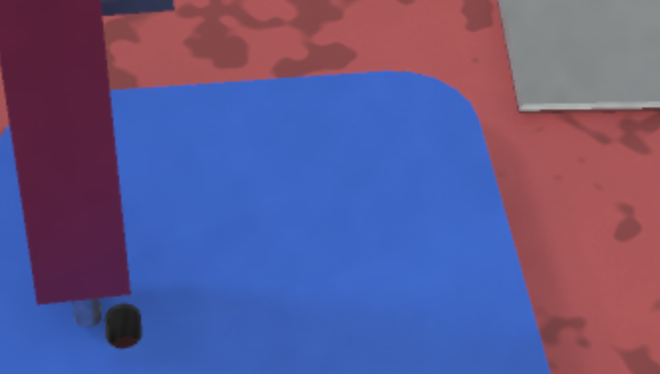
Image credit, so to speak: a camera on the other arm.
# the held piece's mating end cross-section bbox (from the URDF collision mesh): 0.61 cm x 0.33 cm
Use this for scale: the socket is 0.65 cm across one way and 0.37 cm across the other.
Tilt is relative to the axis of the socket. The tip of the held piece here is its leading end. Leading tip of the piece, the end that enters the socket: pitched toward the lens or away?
Toward the lens
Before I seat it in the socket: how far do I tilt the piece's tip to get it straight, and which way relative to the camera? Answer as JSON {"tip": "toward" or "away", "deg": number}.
{"tip": "away", "deg": 8}
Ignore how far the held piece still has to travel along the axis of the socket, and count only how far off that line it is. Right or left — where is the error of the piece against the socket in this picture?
Left
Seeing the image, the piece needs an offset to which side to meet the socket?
The right
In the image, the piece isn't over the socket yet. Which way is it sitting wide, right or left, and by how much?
Left, 4 mm
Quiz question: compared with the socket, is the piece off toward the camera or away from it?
Away from it
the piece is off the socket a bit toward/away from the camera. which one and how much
away, 2 mm
